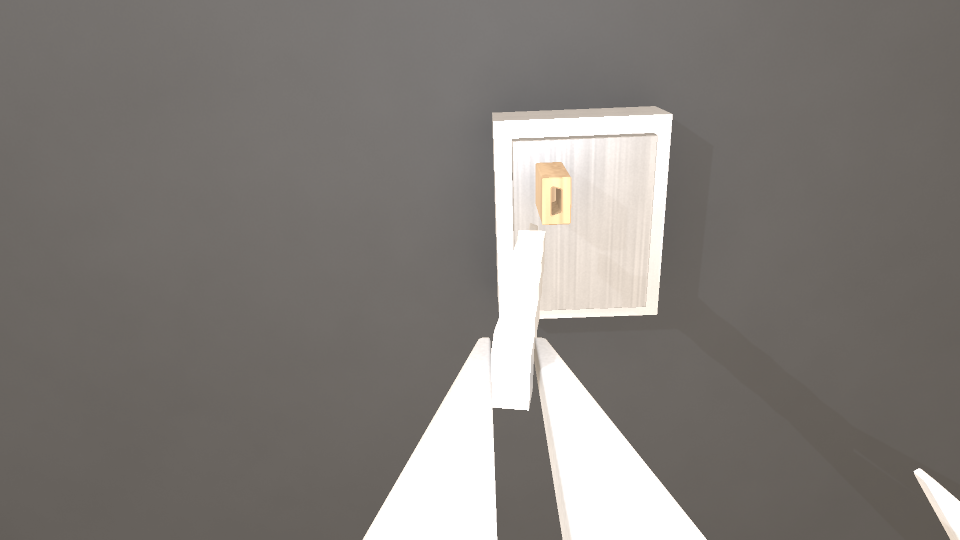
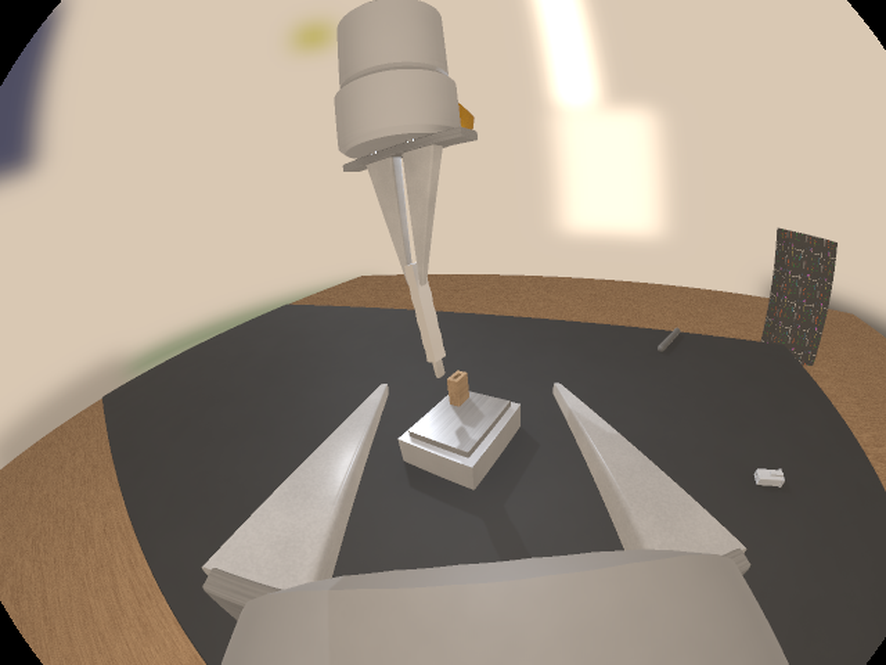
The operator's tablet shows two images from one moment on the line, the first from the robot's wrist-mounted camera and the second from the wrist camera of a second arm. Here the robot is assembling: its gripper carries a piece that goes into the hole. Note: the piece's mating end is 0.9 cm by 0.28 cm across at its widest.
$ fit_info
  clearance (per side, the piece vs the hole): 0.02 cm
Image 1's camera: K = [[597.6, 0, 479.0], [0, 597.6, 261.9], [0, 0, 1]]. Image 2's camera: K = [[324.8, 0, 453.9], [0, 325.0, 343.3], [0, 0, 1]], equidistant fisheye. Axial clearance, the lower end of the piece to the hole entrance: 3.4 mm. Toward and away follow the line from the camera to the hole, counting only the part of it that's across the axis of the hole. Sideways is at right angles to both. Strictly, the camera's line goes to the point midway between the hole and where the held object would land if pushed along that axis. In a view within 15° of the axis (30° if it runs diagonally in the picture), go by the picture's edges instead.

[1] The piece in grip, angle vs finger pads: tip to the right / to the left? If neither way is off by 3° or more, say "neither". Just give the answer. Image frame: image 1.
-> right
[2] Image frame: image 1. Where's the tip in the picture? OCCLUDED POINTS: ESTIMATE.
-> [533, 235]
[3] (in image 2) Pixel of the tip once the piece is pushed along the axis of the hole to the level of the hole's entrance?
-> [441, 379]
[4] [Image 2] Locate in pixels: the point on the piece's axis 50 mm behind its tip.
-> [425, 312]
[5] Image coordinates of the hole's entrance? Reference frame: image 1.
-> [556, 201]
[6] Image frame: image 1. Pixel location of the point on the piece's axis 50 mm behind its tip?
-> [523, 301]
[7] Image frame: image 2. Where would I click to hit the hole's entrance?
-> [457, 375]
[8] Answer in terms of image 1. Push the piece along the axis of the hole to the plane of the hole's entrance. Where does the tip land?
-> [532, 231]
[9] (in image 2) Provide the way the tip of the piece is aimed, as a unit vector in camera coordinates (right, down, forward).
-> [0.21, 0.93, 0.32]
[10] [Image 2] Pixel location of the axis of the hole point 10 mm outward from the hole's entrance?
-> [455, 364]
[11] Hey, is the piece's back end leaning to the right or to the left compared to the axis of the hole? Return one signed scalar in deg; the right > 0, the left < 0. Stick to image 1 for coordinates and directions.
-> -7
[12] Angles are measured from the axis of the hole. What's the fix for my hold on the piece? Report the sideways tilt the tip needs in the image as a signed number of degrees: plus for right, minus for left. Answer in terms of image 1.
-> -7°
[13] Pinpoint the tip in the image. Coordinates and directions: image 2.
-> [441, 375]
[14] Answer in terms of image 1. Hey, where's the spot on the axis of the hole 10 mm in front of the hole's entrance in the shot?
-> [560, 210]
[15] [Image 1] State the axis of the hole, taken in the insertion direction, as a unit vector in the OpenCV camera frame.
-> [0.00, -0.37, 0.93]
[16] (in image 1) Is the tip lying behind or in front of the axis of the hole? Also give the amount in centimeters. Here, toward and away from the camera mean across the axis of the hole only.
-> behind, 0.70 cm
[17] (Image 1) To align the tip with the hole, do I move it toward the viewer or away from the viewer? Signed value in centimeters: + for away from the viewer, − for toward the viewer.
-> -0.70
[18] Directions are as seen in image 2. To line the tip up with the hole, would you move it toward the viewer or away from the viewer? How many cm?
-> away, 0.32 cm
